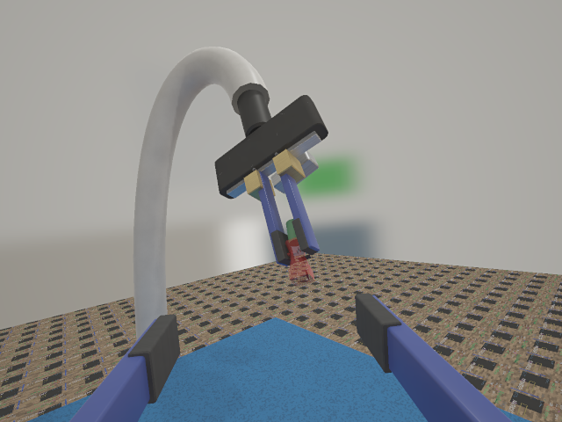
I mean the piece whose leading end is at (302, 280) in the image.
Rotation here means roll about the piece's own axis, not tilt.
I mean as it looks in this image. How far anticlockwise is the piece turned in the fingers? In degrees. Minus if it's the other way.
-12.0
